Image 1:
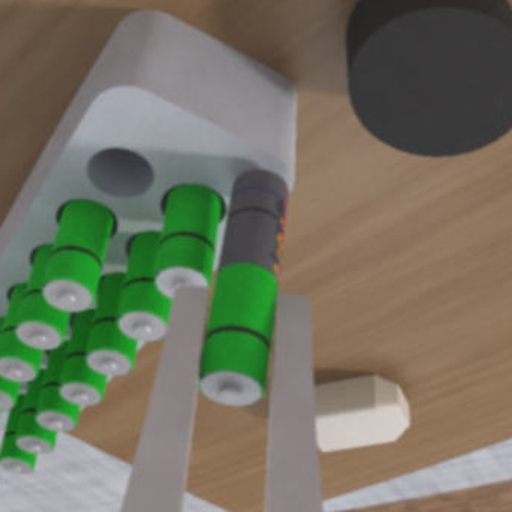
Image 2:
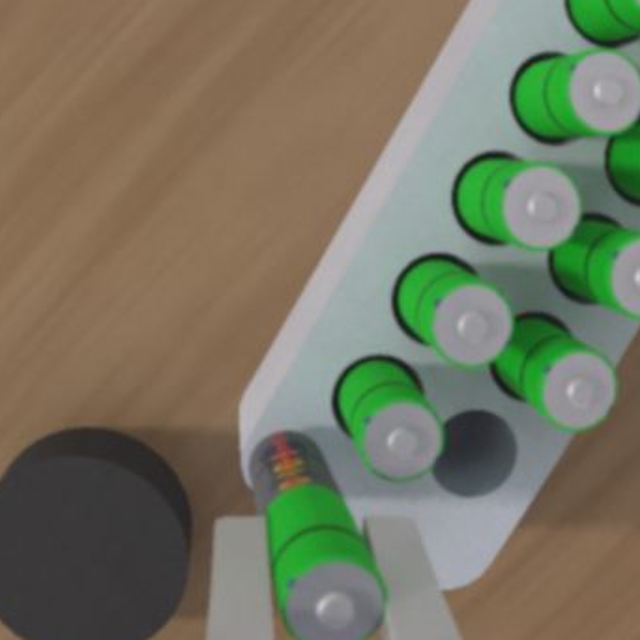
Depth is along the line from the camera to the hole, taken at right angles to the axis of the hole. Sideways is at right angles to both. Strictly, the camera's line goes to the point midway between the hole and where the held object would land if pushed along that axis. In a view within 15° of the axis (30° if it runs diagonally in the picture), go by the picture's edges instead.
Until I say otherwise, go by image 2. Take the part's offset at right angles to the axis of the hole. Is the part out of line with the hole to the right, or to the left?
left

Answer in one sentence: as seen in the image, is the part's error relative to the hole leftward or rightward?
Its error is leftward.

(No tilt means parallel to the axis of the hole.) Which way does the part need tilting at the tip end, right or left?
Right

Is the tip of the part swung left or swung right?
It's swung left.
